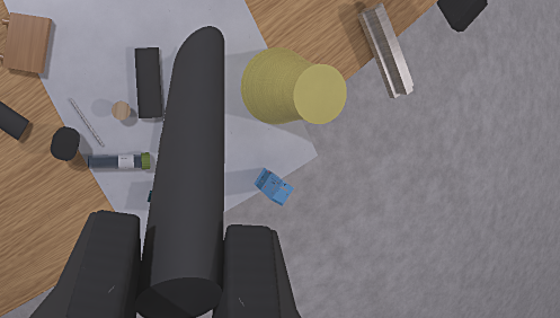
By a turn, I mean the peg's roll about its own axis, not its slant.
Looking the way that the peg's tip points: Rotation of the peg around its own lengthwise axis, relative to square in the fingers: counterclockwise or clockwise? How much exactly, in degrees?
clockwise, 17 degrees
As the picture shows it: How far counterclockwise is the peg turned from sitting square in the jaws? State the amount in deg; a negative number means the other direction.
-17
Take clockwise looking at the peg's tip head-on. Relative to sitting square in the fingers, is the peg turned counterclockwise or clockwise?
counterclockwise
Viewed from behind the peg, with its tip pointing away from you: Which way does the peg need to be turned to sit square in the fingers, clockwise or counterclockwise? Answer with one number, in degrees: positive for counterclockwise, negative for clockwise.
17
